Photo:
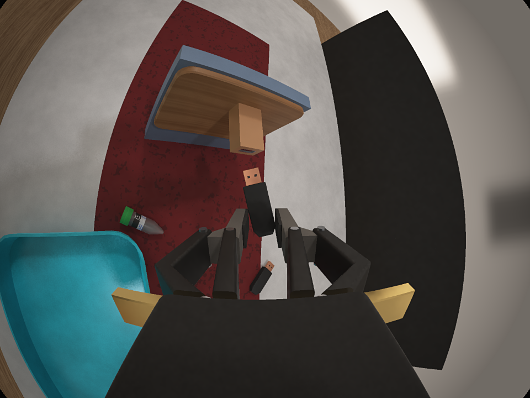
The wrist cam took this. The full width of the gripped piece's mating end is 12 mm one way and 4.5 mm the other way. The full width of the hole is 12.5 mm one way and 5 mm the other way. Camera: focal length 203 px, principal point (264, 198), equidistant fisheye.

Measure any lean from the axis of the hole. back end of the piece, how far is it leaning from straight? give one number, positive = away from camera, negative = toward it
+8°
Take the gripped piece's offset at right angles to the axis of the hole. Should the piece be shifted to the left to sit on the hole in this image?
Yes
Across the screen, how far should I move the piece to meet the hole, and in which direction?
1.7 mm to the left
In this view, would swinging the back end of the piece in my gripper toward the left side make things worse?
No
